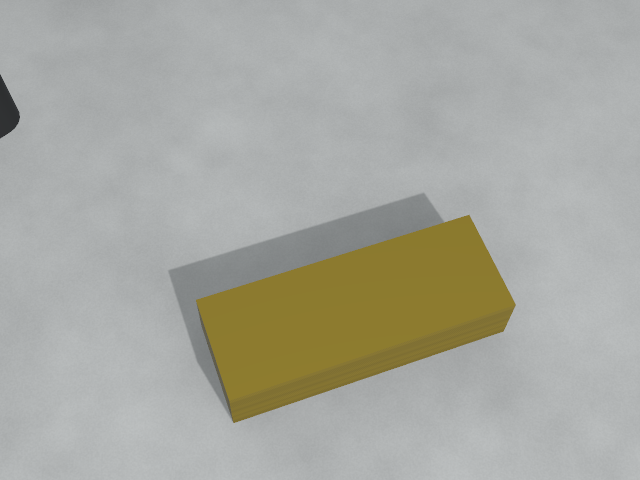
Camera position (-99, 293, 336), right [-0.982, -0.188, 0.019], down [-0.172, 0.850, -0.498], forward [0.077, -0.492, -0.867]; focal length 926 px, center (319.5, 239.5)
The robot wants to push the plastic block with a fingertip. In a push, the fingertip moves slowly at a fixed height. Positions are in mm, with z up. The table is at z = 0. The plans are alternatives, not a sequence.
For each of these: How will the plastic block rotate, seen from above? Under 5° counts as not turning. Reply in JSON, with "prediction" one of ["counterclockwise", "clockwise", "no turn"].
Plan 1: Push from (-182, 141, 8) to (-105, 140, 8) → {"prediction": "counterclockwise"}
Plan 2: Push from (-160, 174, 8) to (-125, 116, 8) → {"prediction": "counterclockwise"}
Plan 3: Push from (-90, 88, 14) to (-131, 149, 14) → {"prediction": "clockwise"}
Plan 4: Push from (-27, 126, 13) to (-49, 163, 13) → {"prediction": "counterclockwise"}
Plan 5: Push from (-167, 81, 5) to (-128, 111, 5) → {"prediction": "no turn"}
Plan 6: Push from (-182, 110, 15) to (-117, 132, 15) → {"prediction": "no turn"}
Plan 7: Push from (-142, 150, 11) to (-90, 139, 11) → {"prediction": "counterclockwise"}
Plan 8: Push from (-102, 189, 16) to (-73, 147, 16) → {"prediction": "clockwise"}
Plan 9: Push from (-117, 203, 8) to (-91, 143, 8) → {"prediction": "no turn"}
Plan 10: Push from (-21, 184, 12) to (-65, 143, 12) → {"prediction": "clockwise"}
